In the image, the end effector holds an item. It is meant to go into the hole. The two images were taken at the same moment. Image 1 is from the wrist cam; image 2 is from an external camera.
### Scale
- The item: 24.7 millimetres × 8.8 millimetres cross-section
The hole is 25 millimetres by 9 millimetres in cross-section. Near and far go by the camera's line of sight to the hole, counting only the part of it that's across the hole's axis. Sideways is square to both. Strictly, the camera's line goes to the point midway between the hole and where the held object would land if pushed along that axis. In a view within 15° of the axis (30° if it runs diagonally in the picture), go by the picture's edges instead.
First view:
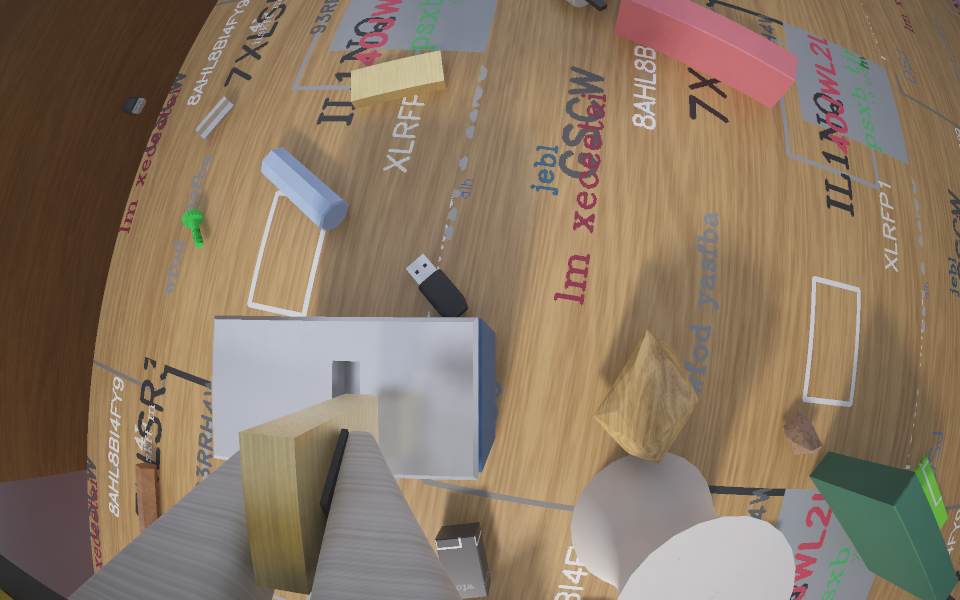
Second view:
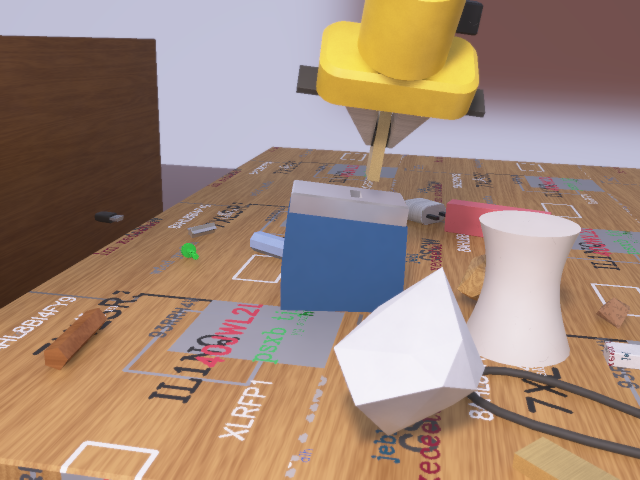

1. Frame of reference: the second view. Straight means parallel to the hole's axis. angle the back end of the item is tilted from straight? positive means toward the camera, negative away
+2.0°
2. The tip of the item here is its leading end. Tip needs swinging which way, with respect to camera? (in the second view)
Toward the camera.
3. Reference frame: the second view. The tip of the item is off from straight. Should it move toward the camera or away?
toward
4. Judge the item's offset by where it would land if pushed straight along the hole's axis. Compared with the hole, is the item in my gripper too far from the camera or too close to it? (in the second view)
It's too close to the camera.
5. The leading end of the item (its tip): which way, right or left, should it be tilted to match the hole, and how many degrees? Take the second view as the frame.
Right, 1.9°
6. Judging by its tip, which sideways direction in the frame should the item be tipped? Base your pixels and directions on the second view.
Right
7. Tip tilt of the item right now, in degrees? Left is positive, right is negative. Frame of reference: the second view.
+1.9°
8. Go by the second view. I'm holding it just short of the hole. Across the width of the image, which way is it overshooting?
To the right.
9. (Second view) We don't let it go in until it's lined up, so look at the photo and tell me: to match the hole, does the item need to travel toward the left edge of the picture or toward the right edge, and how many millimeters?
Toward the left edge, 10.6 mm
